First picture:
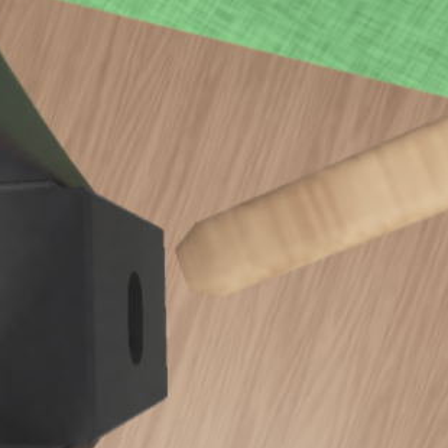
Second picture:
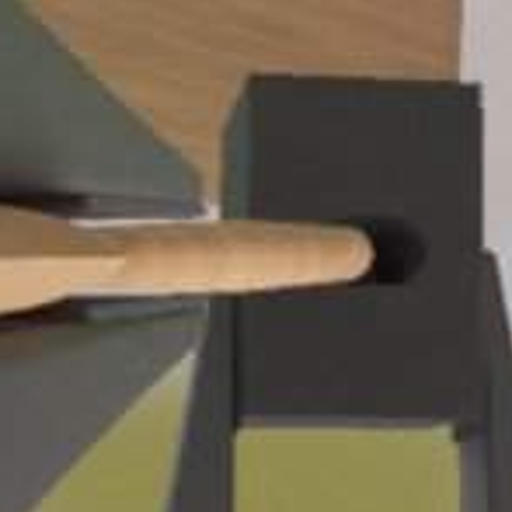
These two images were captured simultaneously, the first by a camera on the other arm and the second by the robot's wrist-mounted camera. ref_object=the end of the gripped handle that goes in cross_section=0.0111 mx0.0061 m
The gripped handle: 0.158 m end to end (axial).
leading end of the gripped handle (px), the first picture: (185, 269)
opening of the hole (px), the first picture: (135, 318)
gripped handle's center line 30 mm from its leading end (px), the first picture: (394, 184)
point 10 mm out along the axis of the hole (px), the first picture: (203, 316)
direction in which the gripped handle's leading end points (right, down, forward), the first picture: [-0.87, 0.35, 0.34]
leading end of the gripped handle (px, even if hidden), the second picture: (330, 253)
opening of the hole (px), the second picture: (373, 250)
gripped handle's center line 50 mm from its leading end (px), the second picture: (237, 255)
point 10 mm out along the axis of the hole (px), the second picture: (388, 238)
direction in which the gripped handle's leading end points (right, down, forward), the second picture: [0.16, 0.02, 0.99]
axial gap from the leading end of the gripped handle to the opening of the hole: 7.8 mm
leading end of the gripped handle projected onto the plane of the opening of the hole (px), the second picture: (320, 262)
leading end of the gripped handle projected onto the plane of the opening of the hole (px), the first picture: (131, 271)
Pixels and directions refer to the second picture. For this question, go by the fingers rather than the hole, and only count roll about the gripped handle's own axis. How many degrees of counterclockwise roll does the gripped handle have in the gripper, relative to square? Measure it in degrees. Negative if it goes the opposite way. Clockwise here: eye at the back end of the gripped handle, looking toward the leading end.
0
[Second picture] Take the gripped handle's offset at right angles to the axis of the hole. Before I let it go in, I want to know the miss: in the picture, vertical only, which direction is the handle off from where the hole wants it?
Down
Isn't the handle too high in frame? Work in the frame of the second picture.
No
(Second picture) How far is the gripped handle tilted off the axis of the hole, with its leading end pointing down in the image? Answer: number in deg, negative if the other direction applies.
-8
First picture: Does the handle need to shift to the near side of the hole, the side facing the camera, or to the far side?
far
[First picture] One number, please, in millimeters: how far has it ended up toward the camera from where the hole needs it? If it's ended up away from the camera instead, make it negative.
+1.5 mm
